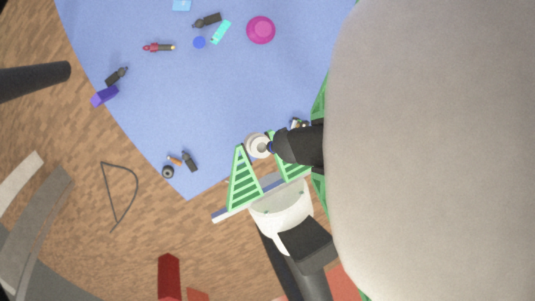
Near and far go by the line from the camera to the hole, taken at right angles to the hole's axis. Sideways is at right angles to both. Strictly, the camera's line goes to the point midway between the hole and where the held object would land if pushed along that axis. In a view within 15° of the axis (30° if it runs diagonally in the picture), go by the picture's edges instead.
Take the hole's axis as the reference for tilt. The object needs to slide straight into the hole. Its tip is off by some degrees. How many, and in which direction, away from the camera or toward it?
8.0 degrees, toward the camera.

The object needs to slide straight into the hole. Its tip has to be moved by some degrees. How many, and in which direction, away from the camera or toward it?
8.0 degrees, away from the camera.

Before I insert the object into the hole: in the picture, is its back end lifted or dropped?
Lifted

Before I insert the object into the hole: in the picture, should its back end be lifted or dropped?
Dropped

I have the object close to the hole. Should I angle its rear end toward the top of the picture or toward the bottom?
Bottom

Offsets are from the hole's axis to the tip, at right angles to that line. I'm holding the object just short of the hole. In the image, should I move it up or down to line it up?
down

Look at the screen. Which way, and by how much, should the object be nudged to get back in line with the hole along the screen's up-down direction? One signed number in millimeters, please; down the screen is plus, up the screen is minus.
+4 mm
